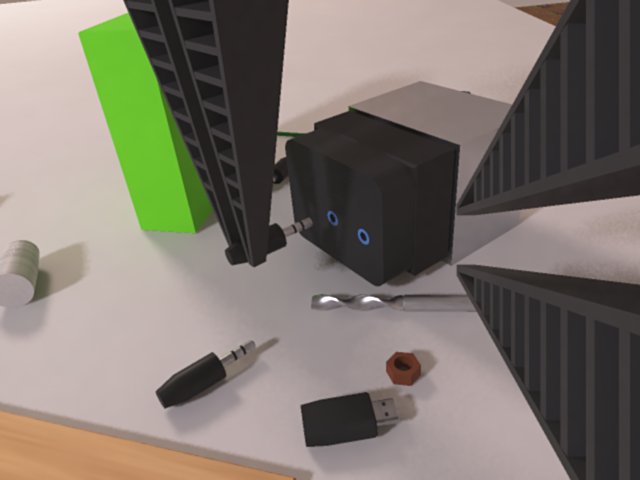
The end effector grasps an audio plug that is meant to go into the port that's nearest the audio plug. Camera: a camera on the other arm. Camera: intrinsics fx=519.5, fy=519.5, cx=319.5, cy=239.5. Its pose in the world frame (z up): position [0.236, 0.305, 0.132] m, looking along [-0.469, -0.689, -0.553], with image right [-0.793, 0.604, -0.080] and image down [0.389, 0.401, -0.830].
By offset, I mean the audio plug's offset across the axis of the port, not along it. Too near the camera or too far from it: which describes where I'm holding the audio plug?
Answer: Too near the camera.
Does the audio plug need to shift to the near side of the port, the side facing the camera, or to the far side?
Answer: far
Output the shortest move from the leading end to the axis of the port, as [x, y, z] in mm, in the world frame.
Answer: [0.0, -0.2, -3.2]
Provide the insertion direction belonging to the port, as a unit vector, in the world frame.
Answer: [-1.00, 0.00, 0.00]
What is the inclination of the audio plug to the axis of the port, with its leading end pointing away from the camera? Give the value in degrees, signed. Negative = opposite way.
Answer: -2.8
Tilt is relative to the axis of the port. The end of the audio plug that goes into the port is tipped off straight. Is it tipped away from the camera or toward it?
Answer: toward
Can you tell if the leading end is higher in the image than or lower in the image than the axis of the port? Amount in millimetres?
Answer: higher, 2.4 mm
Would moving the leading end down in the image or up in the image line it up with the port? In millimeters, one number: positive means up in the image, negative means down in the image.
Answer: -2.4
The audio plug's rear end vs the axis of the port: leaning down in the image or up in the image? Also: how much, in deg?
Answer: up, 1.1 degrees
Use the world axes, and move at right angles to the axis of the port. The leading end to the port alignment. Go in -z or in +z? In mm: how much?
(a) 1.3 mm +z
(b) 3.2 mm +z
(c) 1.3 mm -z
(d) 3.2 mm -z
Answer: d
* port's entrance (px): [332, 218]
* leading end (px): [311, 221]
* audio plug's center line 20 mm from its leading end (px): [265, 241]
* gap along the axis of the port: 10.3 mm
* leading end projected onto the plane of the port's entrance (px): [332, 211]
